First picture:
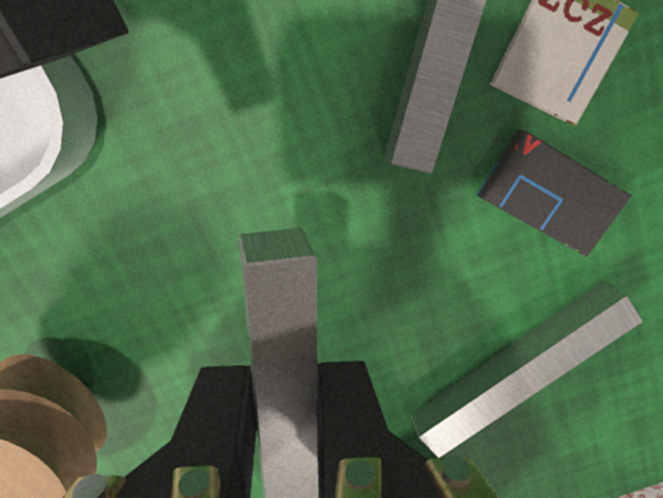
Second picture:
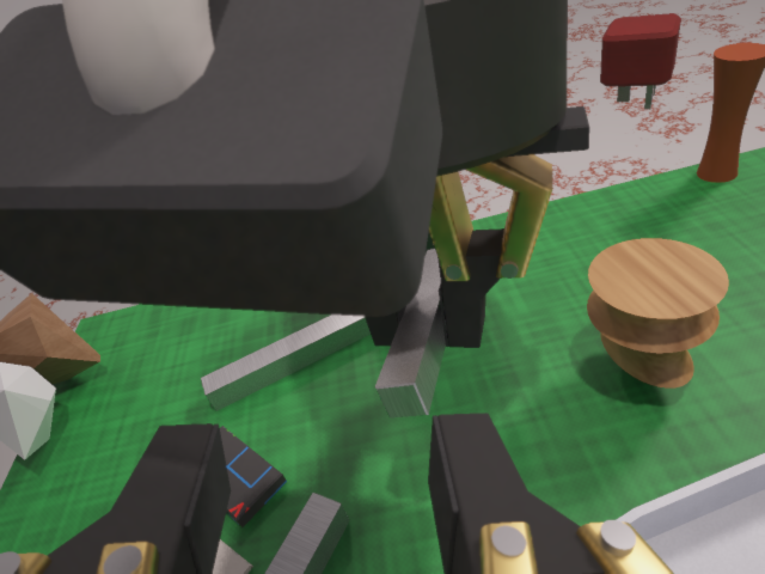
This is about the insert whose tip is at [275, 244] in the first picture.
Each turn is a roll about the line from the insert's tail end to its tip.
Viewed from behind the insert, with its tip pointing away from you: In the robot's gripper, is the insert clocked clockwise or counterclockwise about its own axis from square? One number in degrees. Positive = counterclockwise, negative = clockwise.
-11
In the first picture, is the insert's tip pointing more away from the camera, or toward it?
Toward
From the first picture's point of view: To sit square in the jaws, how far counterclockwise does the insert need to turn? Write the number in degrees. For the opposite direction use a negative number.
-11
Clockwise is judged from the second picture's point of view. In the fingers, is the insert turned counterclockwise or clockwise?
Counterclockwise
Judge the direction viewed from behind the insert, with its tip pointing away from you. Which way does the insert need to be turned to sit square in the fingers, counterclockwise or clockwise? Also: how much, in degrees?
Counterclockwise, 11 degrees
